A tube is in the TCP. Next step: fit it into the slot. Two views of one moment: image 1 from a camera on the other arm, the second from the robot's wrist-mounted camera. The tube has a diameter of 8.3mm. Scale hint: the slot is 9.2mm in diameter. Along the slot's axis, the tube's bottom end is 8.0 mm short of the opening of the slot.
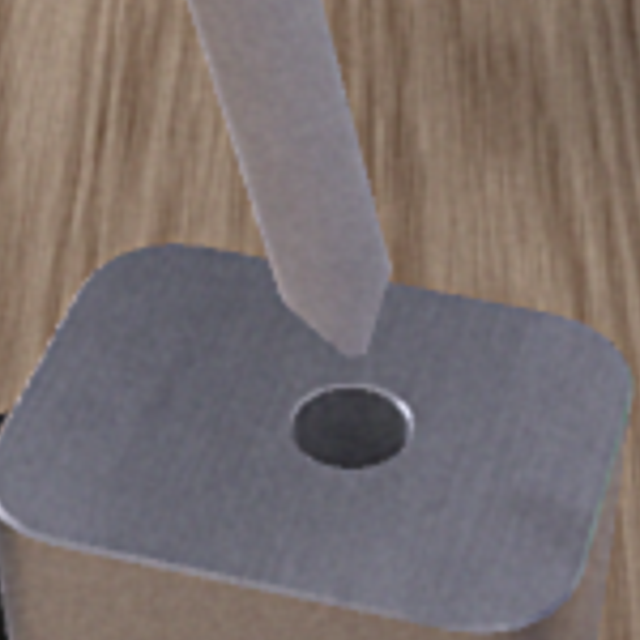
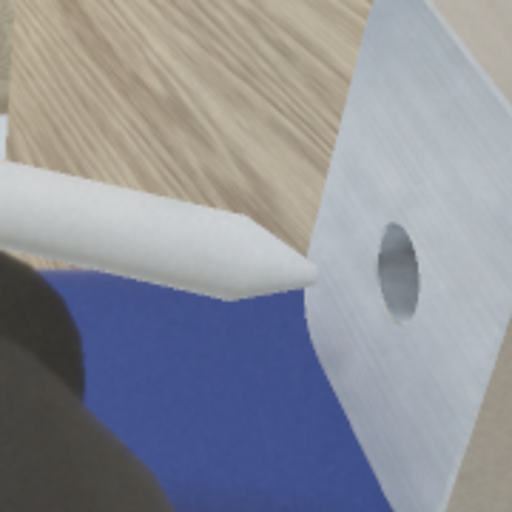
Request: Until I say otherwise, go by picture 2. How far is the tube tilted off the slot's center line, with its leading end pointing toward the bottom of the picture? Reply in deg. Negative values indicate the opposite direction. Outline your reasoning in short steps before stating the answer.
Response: Leading end at [313, 275]
20 mm back along its center line: [108, 228]
If it were straight, that would be at [104, 275]
The difference has a component of 46.8 px toward the top of the picture
At about 10.58 px/mm, that's 46.8 / 10.58 = 4.4 mm
Its tail end leans asin(4.4 / 20) = 13° that way, so its leading end points toward the bottom of the picture
So: 13
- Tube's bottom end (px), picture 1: [354, 347]
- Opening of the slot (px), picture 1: [351, 425]
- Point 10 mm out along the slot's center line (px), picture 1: [352, 328]
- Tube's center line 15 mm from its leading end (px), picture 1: [312, 200]
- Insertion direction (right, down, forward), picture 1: [-0.03, 0.67, 0.75]
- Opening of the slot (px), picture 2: [396, 273]
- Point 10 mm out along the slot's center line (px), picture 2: [292, 273]
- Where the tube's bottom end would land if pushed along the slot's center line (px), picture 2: [396, 275]
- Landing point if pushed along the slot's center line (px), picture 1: [353, 423]
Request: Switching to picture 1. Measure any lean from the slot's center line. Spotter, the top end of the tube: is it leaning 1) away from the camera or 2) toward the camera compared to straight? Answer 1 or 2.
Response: 2
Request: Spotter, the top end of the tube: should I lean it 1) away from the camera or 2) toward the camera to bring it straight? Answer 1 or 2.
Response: 1
